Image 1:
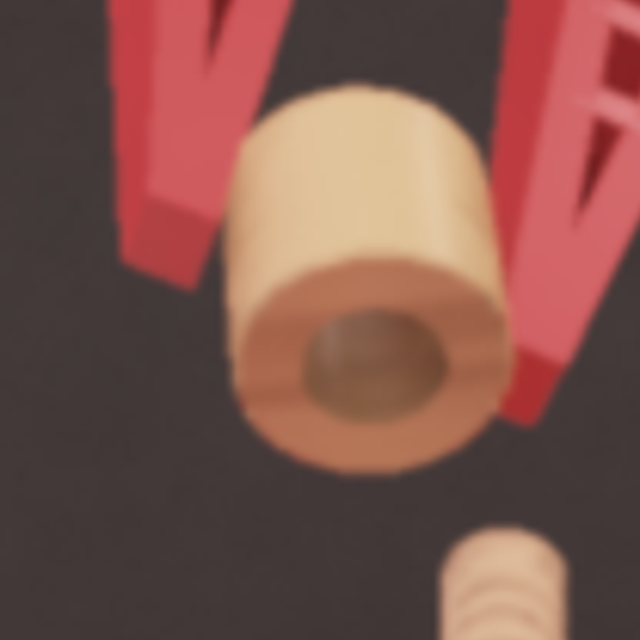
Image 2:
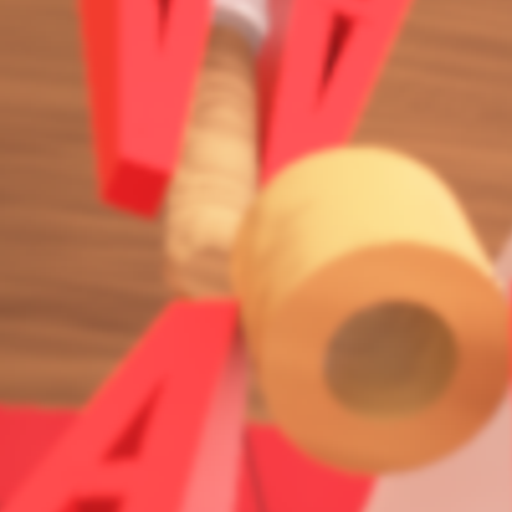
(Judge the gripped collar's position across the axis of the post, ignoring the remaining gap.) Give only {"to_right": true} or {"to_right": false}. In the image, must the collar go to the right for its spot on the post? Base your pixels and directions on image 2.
{"to_right": false}
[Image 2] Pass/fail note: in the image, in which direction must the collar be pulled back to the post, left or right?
Left
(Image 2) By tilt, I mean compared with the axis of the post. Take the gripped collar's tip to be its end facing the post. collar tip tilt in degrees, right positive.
-7
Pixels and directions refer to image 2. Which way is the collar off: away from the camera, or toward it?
toward
